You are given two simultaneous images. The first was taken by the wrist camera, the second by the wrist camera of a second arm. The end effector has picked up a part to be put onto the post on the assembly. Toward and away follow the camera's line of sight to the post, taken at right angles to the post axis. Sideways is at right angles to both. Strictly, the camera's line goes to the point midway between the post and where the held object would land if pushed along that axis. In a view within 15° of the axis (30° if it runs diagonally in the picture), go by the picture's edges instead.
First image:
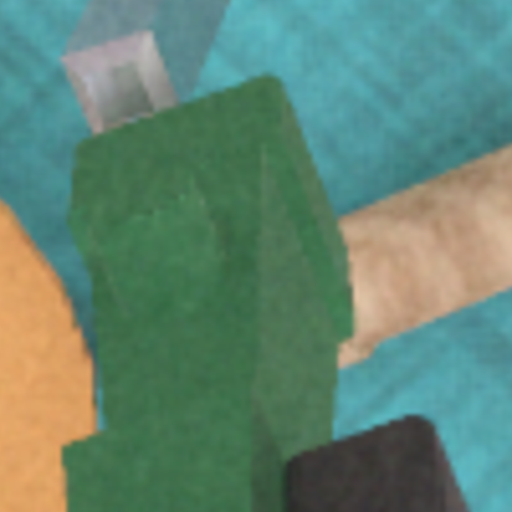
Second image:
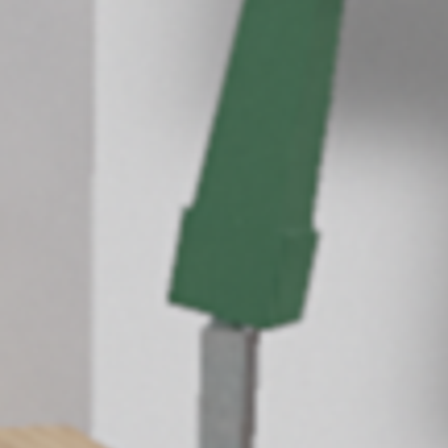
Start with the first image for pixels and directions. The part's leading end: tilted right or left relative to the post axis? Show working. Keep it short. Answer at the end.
Leading end at (212,200)
30 mm back along its center line: (215,450)
If it were straight, that would be at (114,475)
The difference has a component of 84.2 px right
At about 21.45 px/mm, that's 84.2 / 21.45 = 3.9 mm
Its rear end leans asin(3.9 / 30) = 7° that way, so its leading end points left
Answer: Left

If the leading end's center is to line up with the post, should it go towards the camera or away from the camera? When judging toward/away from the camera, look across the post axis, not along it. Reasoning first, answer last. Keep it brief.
The first image: leading end at (212,200), post at (118,94)
The second image: leading end at (235,314), post at (231,317)
Let g be the gap along the axis, d the offset away from the first image's camera, and s the offset to the right in the first image
s ≈ 7.1 mm
In the first image it looks 3.2 mm out along the axis: 0.43 g + 0.9 d - 0.04 s = 3.2
In the second image it looks 0.4 mm out along the axis: 1.0 g - 0.05 d - 0.08 s = 0.4
Solving: g = 1.1 mm, d = 3.3 mm
Answer: Towards

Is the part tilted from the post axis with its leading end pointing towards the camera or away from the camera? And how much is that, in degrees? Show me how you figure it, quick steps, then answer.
Leading end at (212,200)
30 mm back along its center line: (215,450)
If it were straight, that would be at (114,475)
The difference has a component of 55.3 px towards the camera
At about 18.45 px/mm, that's 55.3 / 18.45 = 3.0 mm
Its rear end leans asin(3.0 / 30) = 6° that way, so its leading end points away from the camera
Answer: Away, 6°

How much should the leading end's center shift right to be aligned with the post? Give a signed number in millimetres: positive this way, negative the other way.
-7.1

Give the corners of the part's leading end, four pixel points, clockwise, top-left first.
(69,141), (277,67), (352,258), (149,329)

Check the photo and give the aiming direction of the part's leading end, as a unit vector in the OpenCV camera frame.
[-0.05, -0.34, 0.94]

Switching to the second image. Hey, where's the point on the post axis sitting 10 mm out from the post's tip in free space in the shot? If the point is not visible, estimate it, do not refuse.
(234,226)

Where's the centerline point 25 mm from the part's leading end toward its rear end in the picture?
(282,69)

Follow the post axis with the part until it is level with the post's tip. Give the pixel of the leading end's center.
(235,325)

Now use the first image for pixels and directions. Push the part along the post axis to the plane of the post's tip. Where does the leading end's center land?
(215,191)
